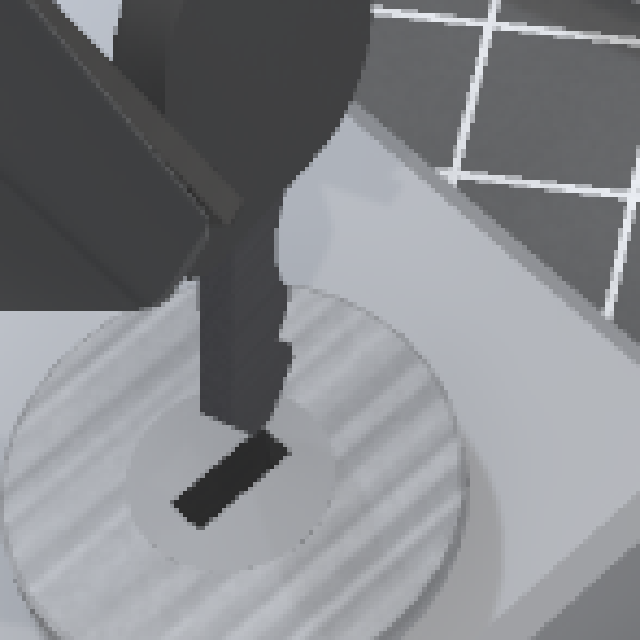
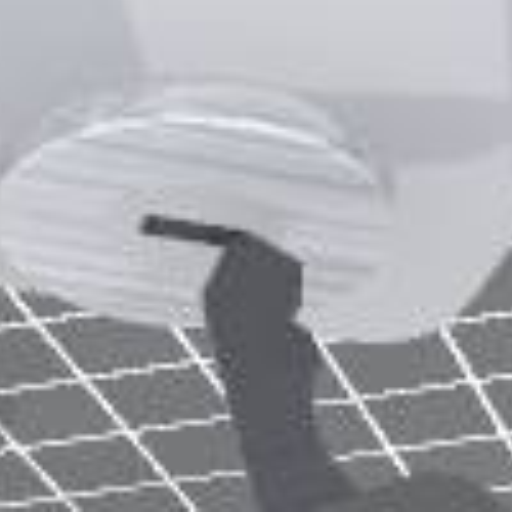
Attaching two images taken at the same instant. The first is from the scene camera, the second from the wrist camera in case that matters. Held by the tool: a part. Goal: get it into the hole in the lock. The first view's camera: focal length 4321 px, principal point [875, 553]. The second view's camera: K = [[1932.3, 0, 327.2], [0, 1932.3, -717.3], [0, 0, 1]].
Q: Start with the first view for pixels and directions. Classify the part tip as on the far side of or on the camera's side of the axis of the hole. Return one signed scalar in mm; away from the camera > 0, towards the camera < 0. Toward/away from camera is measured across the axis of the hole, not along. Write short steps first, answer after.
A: The first view: leading end at [247, 419], hole at [230, 478]
The second view: leading end at [240, 248], hole at [193, 231]
Let g be the gap along the axis, d the offset away from the first view's camera, and s the offset to the right in the first view
s ≈ 2.1 mm
In the first view it looks 3.3 mm out along the axis: 0.51 g + 0.86 d - 0.01 s = 3.3
In the second view it looks 1.0 mm out along the axis: 0.89 g - 0.35 d + 0.3 s = 1.0
Solving: g = 1.6 mm, d = 2.9 mm
Final answer: 2.9
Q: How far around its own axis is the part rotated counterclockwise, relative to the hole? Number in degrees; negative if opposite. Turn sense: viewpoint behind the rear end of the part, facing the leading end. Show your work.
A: Across its leading end, its midline runs from [230, 412] to [263, 425]
Matched to the hole, that would run from [234, 408] to [259, 429]
So it's rolled about 19° counterclockwise
Final answer: 19
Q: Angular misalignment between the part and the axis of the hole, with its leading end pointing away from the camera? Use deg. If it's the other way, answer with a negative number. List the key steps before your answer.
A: Leading end at [247, 419]
30 mm back along its center line: [247, 51]
If it were straight, that would be at [171, 160]
The difference has a component of 99.0 px away from the camera
At about 14.22 px/mm, that's 99.0 / 14.22 = 7.0 mm
Its rear end leans asin(7.0 / 30) = 13° that way, so its leading end points towards the camera
Final answer: -13
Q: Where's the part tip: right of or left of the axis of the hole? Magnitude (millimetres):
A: right, 2.1 mm
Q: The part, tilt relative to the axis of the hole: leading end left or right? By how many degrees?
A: left, 12°
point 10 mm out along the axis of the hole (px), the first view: [206, 399]
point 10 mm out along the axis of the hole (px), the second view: [185, 374]
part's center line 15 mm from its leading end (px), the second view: [302, 459]
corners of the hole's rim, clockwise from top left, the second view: [146, 213], [250, 230], [239, 249], [136, 233]
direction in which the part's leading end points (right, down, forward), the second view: [-0.31, -0.55, 0.78]
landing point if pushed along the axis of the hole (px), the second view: [241, 227]
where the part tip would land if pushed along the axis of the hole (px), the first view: [250, 430]
